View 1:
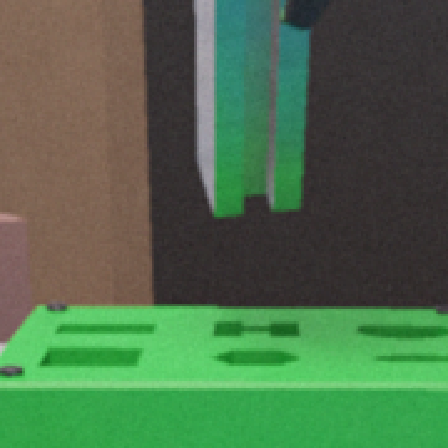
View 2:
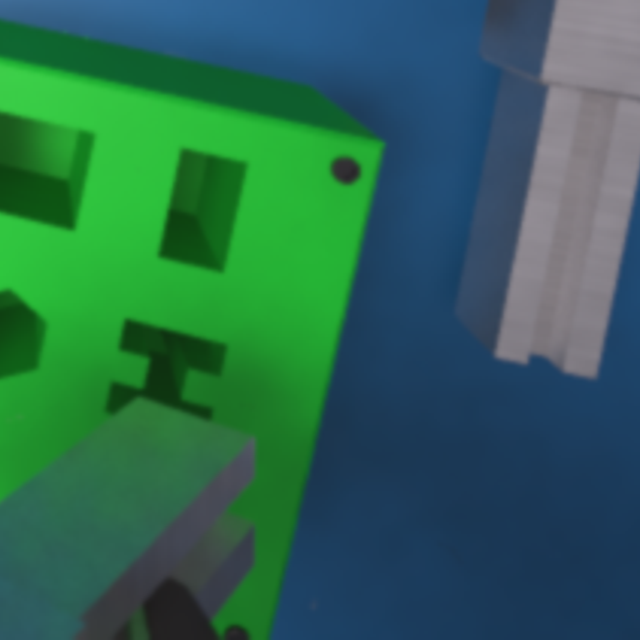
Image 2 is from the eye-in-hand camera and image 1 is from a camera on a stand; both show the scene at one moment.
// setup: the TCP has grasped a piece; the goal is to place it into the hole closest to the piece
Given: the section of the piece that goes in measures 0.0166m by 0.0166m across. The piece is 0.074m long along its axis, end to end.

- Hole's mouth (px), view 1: (256, 329)
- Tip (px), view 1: (248, 184)
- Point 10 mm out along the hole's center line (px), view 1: (255, 279)
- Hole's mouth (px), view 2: (165, 378)
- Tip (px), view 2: (194, 476)
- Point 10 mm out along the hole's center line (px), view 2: (174, 412)
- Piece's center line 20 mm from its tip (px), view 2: (128, 542)
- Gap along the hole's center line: 28.1 mm
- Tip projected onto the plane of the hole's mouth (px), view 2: (164, 371)
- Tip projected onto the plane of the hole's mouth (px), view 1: (250, 329)
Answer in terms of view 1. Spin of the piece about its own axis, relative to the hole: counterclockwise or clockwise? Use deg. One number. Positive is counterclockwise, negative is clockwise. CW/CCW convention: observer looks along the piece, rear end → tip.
12.5
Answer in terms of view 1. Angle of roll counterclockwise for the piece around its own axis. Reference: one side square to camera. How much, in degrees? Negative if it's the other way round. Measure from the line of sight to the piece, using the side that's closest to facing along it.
12.7
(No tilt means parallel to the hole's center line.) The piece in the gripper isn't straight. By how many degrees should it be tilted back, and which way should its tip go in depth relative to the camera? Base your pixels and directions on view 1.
32.7°, tip toward the camera
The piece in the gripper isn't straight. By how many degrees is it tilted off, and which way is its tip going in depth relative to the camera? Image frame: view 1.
32.7°, tip away from the camera
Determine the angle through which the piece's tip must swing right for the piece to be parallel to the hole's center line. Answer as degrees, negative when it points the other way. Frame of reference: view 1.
1.5
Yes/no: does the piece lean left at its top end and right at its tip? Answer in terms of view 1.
no
